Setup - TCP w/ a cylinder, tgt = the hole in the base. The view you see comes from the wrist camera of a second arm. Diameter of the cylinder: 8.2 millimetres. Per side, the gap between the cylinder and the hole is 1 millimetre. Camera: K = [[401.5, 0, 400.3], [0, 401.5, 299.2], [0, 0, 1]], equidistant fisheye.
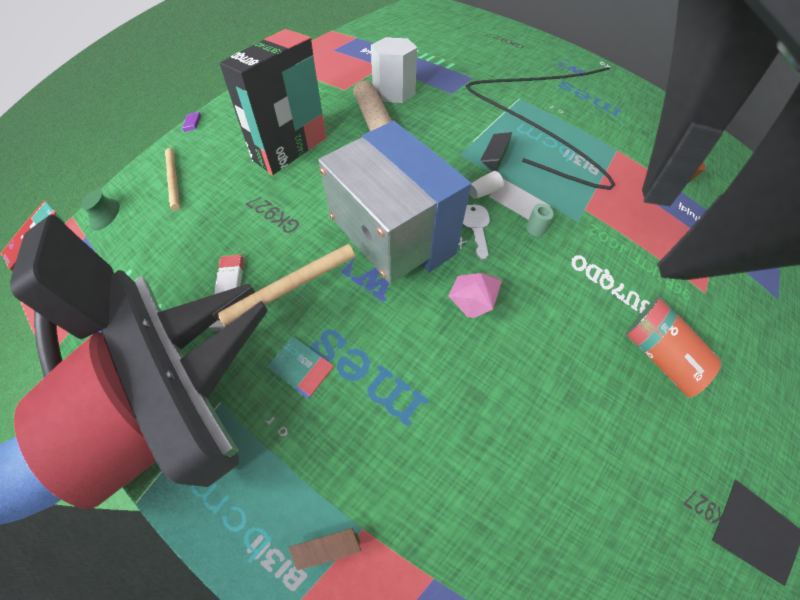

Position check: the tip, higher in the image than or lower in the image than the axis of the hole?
Lower
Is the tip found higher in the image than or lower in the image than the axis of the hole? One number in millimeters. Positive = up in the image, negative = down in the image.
-4
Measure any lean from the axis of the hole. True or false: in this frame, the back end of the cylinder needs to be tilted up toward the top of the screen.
False
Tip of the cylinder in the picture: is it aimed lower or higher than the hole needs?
lower
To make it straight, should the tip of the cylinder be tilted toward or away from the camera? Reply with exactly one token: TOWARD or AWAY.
AWAY
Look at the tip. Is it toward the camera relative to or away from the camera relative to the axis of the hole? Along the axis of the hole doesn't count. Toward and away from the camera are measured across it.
Away
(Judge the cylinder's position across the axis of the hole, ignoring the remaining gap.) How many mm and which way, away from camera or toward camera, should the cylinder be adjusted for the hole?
6 mm toward the camera.
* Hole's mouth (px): (367, 233)
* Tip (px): (351, 250)
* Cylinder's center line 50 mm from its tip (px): (270, 293)
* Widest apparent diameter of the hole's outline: 19 px
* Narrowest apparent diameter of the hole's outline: 6 px
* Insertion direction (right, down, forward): [0.79, -0.54, 0.29]
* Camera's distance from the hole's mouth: 21.9 cm
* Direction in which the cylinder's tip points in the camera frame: [0.84, -0.47, 0.26]
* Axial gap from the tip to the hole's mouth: 11 mm
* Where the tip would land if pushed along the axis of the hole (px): (367, 240)
